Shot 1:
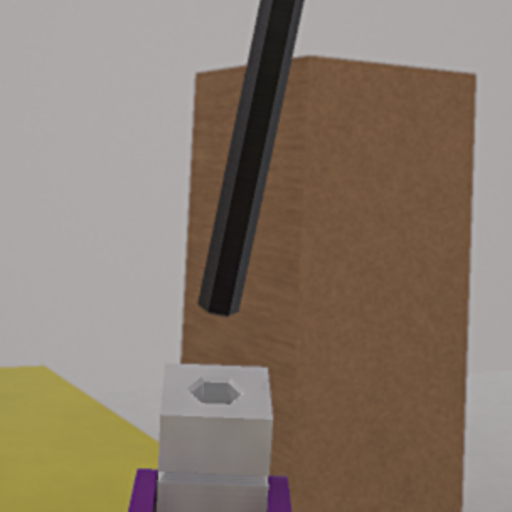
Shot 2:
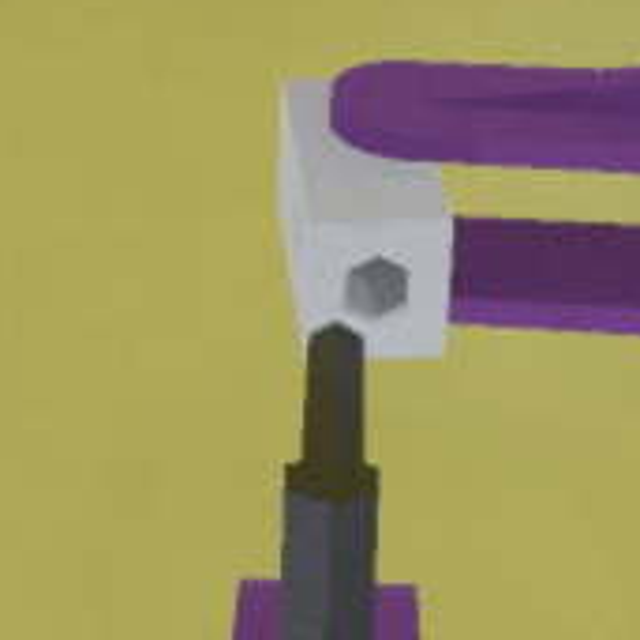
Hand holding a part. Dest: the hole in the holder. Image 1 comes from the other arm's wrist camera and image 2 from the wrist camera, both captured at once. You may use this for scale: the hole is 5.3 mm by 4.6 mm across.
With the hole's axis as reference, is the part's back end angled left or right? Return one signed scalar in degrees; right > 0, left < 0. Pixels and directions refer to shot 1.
8.6
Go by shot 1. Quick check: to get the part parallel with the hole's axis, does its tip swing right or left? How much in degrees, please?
8.6° right
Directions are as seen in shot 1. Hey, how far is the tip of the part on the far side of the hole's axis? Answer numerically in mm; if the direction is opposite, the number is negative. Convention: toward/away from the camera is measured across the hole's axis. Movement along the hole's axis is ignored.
3.9
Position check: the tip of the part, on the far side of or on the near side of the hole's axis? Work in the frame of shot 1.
Far side
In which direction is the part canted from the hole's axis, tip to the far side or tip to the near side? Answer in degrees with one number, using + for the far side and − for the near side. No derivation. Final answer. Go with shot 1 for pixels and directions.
-7.7
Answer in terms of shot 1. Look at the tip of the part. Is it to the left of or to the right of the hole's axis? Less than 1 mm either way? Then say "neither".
neither
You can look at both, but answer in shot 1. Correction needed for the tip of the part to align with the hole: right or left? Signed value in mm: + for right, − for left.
0.3
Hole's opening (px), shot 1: x=216, y=390
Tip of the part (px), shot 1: x=217, y=310
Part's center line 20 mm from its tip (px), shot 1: x=255, y=129
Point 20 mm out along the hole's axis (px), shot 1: x=225, y=211
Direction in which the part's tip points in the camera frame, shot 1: [-0.20, 0.97, 0.11]
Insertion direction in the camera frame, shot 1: [-0.04, 0.97, 0.25]
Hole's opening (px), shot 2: x=378, y=289
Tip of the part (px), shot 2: x=336, y=349
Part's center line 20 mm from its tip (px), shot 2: x=331, y=488
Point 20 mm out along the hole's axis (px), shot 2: x=417, y=457
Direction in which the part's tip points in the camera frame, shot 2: [0.01, -0.15, 0.99]
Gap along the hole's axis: 7.3 mm
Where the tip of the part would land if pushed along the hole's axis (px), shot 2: x=325, y=293
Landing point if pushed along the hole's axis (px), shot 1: x=214, y=371
